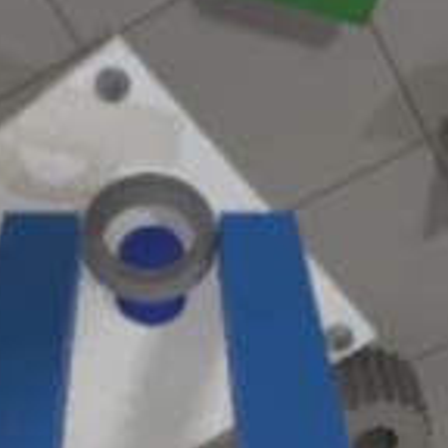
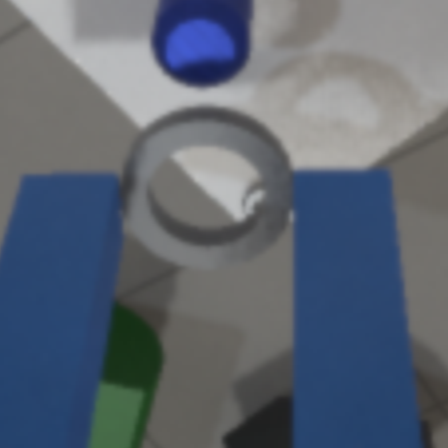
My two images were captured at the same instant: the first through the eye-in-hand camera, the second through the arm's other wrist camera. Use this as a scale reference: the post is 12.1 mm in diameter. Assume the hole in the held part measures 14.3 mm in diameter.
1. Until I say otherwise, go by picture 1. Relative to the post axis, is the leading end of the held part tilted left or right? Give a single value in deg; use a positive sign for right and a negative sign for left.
0

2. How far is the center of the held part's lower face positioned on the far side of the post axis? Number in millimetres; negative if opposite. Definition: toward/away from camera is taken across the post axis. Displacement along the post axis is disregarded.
-16.0
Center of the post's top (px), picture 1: (151, 304)
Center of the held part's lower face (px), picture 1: (149, 231)
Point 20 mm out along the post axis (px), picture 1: (151, 380)
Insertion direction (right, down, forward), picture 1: [0.00, -0.47, 0.88]
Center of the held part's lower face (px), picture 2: (208, 179)
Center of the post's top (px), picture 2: (199, 51)
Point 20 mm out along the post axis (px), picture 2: (189, 133)
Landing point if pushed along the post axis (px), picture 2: (209, 166)
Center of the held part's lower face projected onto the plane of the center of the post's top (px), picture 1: (149, 221)
